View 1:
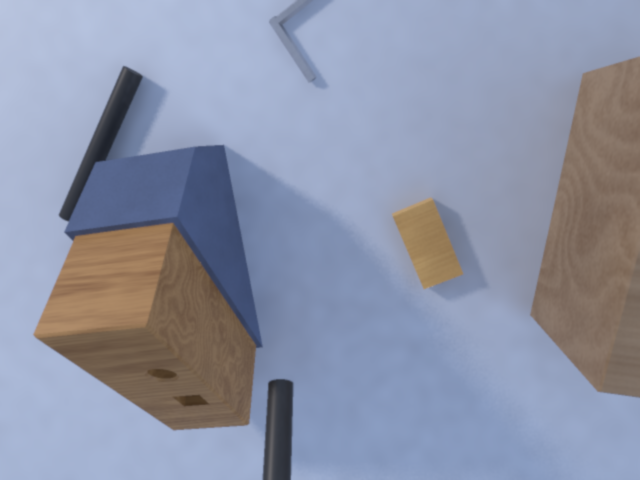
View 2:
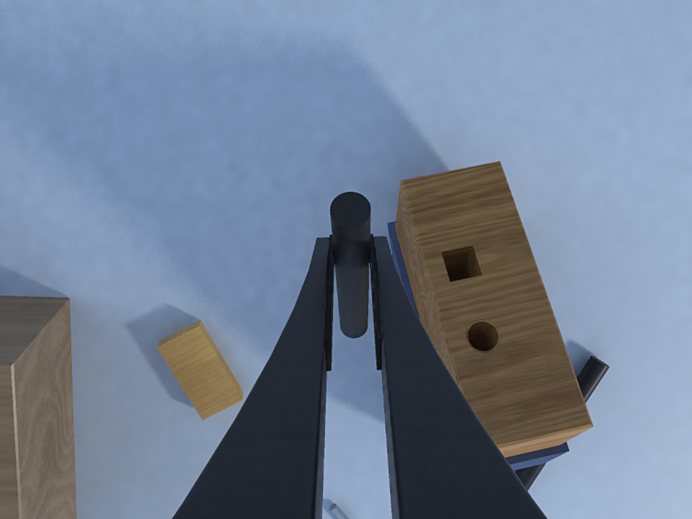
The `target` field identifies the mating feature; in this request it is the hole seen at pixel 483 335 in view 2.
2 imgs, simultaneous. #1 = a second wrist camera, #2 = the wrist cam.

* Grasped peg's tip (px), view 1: (280, 383)
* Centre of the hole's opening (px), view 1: (161, 375)
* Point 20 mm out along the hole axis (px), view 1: (147, 438)
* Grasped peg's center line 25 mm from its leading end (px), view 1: (277, 463)
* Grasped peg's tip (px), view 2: (353, 324)
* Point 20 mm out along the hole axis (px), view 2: (495, 314)
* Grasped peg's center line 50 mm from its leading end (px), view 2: (351, 258)
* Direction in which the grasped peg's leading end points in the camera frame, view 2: [0.02, 0.41, 0.91]
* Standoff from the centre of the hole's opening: 1.4 mm
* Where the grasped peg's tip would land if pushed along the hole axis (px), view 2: (353, 326)
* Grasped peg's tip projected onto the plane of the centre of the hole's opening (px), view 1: (281, 379)

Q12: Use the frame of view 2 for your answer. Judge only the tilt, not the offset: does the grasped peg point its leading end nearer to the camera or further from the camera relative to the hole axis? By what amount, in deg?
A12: Nearer, 1 degree

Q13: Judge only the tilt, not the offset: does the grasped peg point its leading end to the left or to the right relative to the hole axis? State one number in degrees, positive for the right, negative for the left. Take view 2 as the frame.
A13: +1
